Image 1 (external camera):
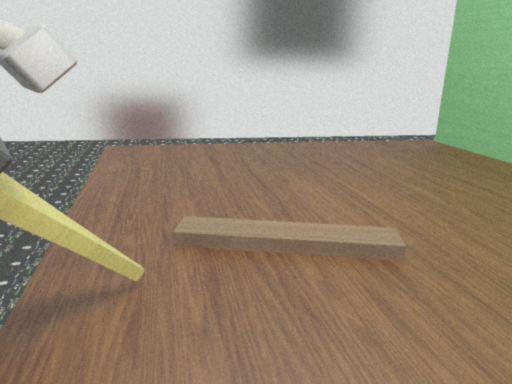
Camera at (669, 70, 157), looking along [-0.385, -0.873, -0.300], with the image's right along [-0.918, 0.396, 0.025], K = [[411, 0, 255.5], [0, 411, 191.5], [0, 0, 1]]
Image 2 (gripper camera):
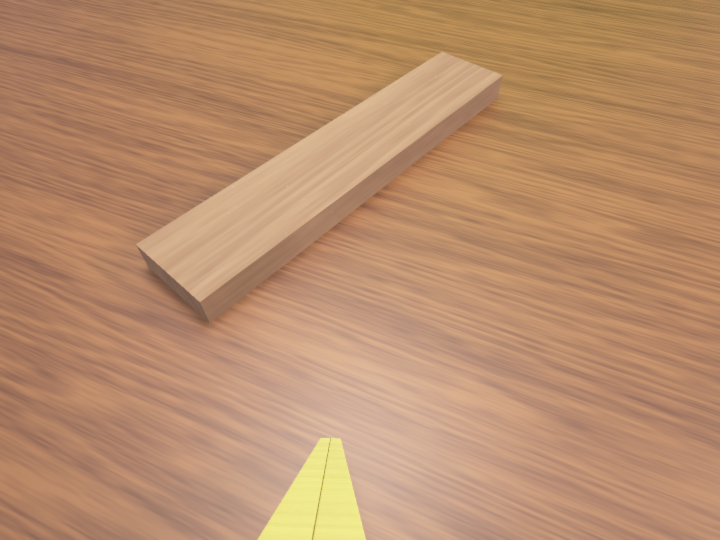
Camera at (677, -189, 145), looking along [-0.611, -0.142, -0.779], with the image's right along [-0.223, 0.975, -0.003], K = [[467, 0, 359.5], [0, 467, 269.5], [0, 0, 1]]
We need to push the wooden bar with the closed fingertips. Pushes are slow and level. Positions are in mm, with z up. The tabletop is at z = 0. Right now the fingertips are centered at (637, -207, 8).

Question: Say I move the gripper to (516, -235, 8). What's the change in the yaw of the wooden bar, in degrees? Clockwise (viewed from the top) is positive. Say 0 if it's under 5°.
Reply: 8
